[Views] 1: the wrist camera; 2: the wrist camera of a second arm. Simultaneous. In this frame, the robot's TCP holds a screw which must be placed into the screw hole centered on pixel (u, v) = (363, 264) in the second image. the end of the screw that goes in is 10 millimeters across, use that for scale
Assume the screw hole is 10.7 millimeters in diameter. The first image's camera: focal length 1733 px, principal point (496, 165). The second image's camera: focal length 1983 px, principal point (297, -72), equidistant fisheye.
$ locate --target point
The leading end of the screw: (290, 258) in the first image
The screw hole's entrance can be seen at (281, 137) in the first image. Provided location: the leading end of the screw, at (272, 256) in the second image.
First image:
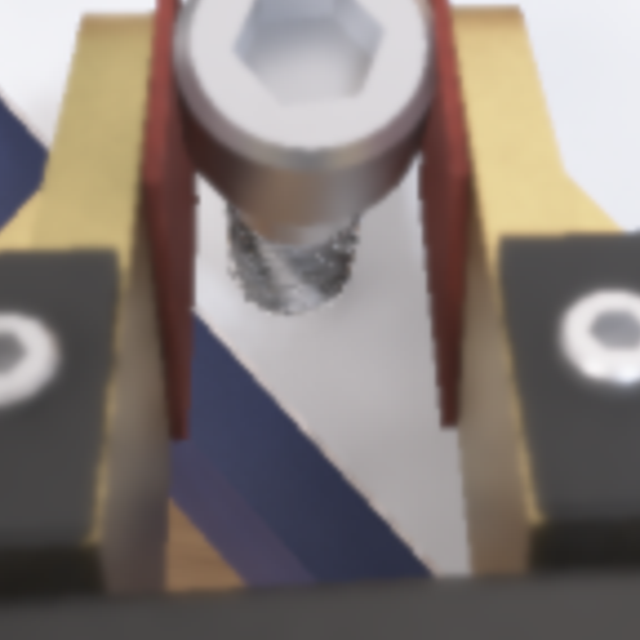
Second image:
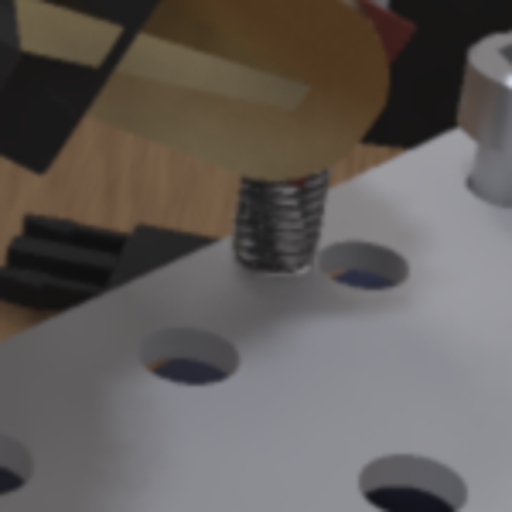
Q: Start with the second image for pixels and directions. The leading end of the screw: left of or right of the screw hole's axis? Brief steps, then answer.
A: Tip at (272, 256), screw hole at (363, 264)
Gap along the axis ≈ 1.3 mm
Pushed straight in, it lands at (271, 266)
Its miss has a component of 91.3 px left
Scale that way ≈ 8.86 px/mm
Offset = 91.3 / 8.86 = 10.3 mm
Answer: Left
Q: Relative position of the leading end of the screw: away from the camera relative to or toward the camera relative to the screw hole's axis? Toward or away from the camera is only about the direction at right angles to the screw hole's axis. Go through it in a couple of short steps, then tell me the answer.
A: The second image: tip at (272, 256), screw hole at (363, 264)
The first image: tip at (290, 258), screw hole at (281, 137)
Let g be the gap along the axis, d the offset away from the second image's camera, and s the offset to the right in the second image
s ≈ -10.3 mm
In the second image it looks -0.7 mm out along the axis: 0.86 g + 0.5 d + 0.01 s = -0.7
In the first image it looks 0.1 mm across the axis (right is positive): -0.95 d + 0.3 s = 0.1
Solving: g = 1.3 mm, d = -3.4 mm
Answer: Toward
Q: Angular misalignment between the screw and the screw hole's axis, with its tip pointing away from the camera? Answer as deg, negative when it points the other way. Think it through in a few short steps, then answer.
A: Tip at (272, 256)
10 mm back along its center line: (284, 180)
If it were straight, that would be at (283, 178)
The difference has a component of 2.0 px toward the camera
At about 4.3 px/mm, that's 2.0 / 4.3 = 0.5 mm
Its top leans asin(0.5 / 10) = 3° that way, so its tip points away from the camera
Answer: 3
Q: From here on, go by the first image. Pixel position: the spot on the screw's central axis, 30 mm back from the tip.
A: (304, 96)
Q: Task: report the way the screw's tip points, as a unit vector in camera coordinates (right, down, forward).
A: [-0.14, 0.38, 0.91]
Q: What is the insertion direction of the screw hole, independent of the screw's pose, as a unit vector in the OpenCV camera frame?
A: [-0.09, 0.38, 0.92]
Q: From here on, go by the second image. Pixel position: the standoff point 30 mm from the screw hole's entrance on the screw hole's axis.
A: (402, 25)
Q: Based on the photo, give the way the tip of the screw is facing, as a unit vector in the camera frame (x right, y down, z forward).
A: [-0.14, 0.91, 0.40]
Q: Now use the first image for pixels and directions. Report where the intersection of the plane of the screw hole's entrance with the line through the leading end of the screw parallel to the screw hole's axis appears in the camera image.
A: (290, 264)
